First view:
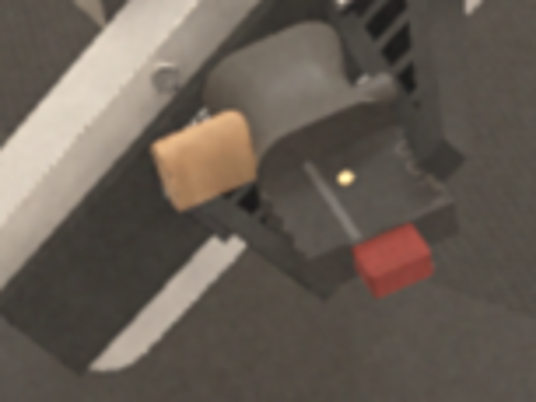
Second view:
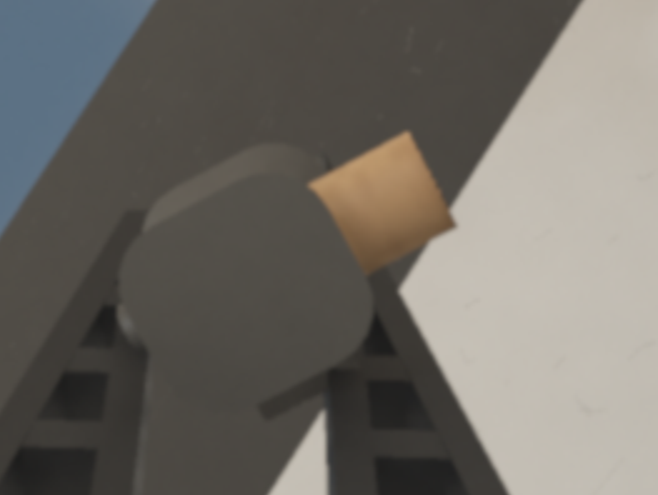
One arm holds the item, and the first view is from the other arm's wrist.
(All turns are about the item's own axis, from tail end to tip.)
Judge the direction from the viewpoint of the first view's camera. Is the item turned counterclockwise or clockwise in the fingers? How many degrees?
30° clockwise
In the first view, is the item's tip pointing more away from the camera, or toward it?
Toward
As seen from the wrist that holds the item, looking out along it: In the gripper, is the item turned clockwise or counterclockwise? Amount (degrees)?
30° counterclockwise
